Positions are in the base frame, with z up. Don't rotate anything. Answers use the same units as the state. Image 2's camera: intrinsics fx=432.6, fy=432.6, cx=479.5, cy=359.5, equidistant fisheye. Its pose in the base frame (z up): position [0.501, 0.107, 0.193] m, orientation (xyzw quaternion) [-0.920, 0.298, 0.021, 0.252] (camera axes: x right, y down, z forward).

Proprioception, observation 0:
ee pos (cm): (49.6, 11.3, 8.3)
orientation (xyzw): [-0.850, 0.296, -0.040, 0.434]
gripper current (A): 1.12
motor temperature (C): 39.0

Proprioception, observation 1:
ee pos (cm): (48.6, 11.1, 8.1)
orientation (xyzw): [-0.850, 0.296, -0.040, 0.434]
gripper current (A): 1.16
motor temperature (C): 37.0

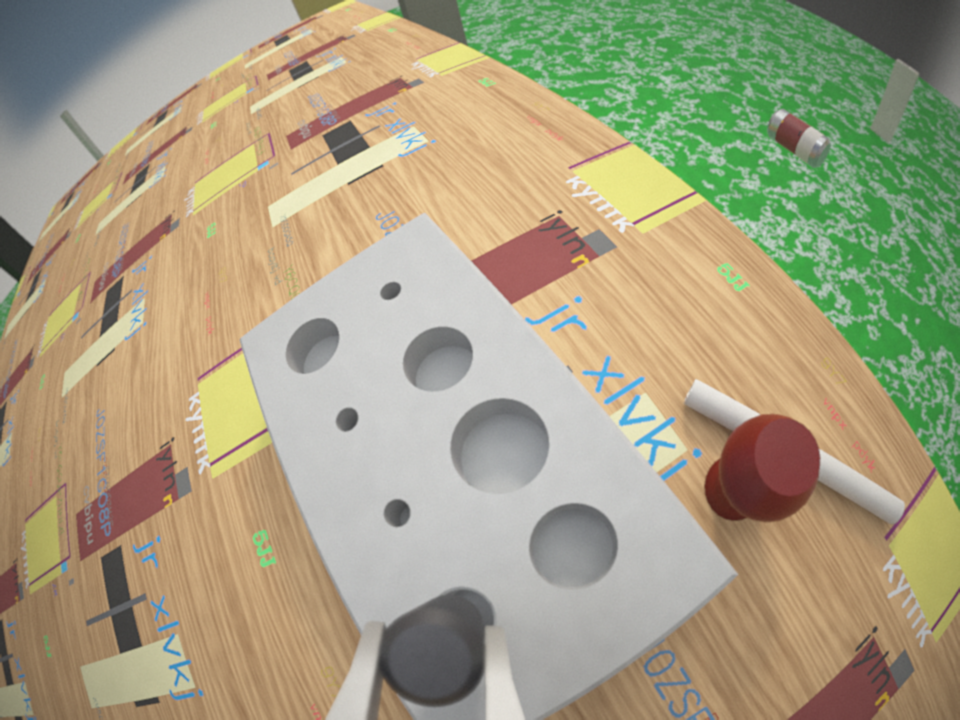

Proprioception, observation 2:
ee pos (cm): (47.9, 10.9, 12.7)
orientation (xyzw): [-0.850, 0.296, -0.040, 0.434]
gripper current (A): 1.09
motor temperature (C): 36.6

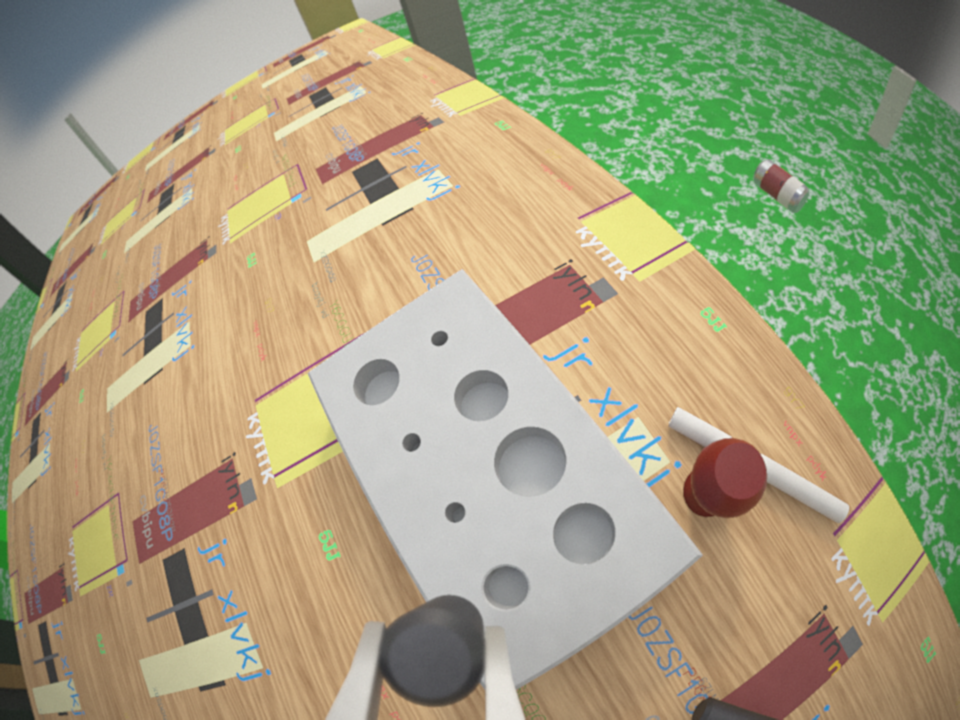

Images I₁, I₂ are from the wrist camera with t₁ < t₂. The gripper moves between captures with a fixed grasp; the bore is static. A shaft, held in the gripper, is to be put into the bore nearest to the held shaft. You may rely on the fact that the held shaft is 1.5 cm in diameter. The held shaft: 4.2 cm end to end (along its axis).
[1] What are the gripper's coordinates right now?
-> (47.9, 10.9, 12.7)
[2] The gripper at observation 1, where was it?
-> (48.6, 11.1, 8.1)
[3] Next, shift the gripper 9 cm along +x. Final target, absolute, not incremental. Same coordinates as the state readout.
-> (56.9, 10.9, 12.7)
